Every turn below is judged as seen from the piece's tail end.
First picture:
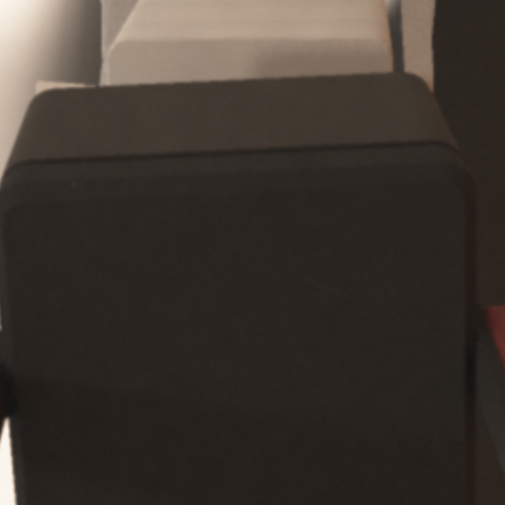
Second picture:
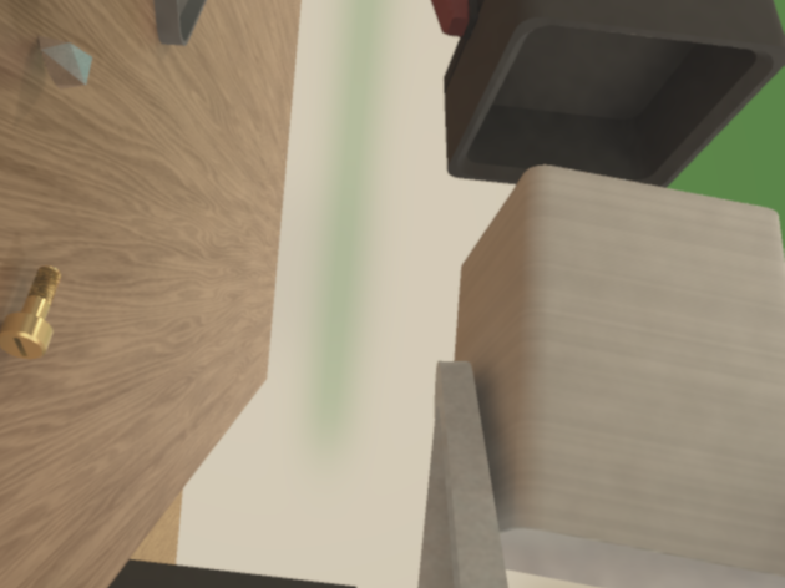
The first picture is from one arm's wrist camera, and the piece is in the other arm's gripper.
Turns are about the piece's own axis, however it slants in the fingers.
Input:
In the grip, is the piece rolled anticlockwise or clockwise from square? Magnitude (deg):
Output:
10.4° clockwise

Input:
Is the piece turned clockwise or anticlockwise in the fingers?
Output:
clockwise
